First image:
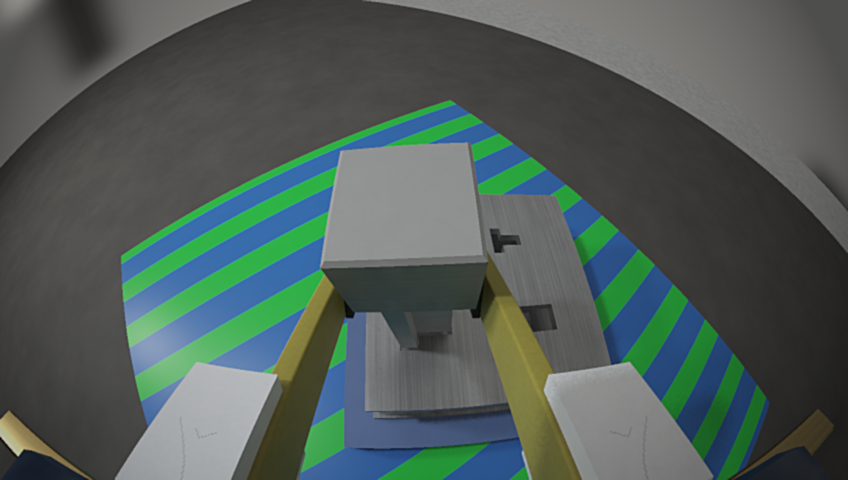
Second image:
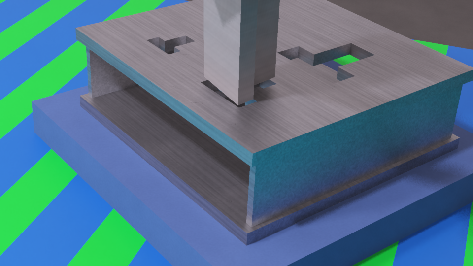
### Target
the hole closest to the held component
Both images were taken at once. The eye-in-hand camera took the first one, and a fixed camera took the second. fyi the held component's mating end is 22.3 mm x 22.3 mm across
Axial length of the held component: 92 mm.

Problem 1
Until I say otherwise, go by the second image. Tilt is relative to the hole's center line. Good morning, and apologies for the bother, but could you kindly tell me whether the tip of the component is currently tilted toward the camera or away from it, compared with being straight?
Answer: Away
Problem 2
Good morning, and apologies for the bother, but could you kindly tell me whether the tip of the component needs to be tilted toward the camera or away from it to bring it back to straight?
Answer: Toward
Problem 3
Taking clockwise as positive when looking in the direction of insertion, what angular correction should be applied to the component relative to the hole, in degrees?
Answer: -2°
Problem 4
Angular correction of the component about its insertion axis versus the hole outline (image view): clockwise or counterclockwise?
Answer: counterclockwise
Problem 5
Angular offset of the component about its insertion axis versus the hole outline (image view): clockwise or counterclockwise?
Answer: clockwise
